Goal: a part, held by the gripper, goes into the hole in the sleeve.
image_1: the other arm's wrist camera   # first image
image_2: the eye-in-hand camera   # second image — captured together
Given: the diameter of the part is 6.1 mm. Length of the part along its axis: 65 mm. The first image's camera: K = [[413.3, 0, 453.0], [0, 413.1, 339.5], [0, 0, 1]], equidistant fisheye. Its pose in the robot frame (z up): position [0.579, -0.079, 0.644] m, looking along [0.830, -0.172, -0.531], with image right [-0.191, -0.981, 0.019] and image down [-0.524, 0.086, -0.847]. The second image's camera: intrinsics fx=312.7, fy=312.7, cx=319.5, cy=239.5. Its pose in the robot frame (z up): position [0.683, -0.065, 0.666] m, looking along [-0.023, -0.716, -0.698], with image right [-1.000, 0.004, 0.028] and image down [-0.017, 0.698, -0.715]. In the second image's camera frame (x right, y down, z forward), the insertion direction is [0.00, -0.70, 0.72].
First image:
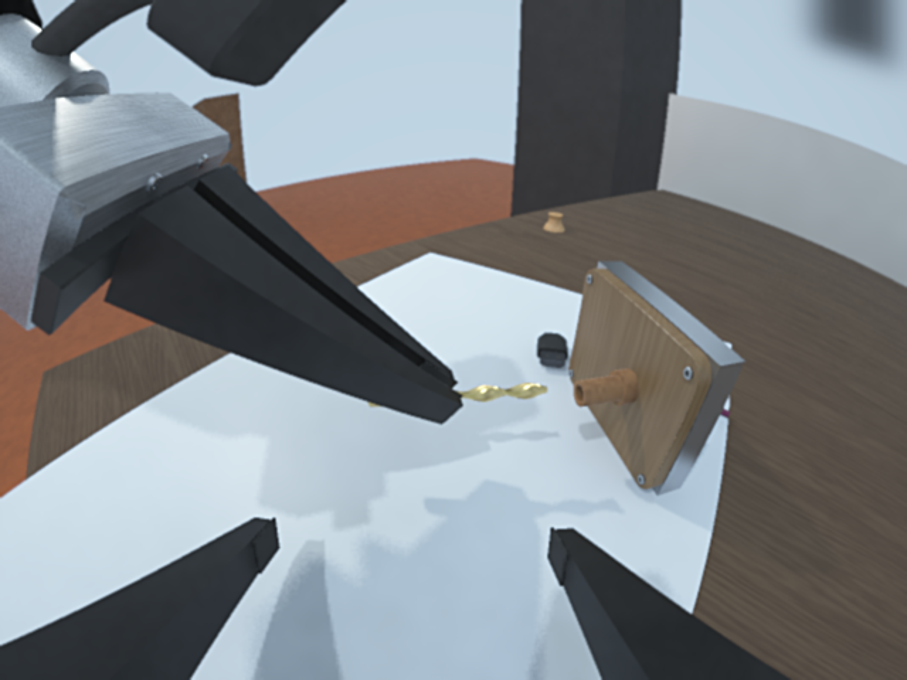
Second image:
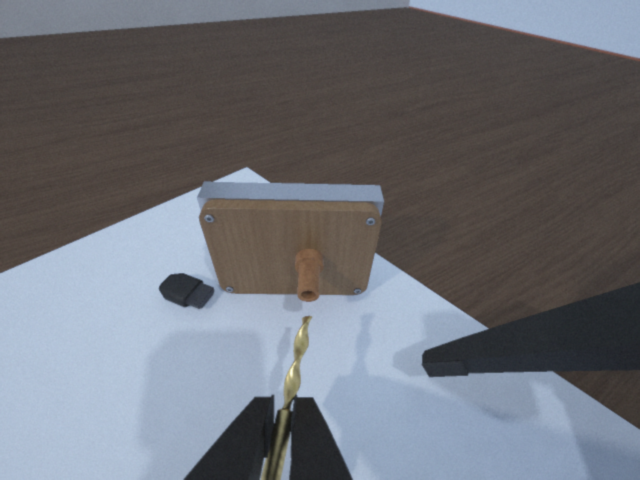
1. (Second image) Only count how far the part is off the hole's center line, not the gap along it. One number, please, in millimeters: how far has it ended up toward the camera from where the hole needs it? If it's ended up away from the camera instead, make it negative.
+4.2 mm
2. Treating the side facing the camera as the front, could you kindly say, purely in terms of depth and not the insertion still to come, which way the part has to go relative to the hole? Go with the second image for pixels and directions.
Toward the back
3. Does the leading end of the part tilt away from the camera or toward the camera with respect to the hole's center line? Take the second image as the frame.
Toward
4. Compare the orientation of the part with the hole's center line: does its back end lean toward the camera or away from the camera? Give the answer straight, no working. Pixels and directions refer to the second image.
Away
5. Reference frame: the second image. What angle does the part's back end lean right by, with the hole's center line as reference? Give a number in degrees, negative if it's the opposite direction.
-10
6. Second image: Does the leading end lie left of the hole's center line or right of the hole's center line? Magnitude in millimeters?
Left, 0.3 mm
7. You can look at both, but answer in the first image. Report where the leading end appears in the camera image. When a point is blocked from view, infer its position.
(546, 389)
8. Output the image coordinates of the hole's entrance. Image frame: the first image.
(578, 393)
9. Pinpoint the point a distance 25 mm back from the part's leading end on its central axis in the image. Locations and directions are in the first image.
(478, 394)
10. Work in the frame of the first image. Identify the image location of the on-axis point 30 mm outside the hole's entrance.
(504, 404)
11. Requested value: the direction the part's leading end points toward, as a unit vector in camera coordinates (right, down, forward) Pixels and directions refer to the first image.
[1.00, -0.06, -0.02]
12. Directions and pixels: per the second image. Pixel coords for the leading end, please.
(307, 317)
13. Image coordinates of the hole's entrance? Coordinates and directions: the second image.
(308, 295)
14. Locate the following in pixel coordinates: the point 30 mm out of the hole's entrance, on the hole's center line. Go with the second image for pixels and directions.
(306, 358)
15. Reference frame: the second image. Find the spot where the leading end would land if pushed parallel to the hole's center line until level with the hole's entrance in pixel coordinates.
(307, 290)
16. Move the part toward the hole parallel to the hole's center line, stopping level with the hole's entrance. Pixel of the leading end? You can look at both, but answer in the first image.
(580, 384)
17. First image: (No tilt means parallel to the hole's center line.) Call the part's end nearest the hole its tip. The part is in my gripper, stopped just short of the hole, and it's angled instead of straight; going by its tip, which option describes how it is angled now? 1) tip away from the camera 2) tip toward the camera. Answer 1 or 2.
2
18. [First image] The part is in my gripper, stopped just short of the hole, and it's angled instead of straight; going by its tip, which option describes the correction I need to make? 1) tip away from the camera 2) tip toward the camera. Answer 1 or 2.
1
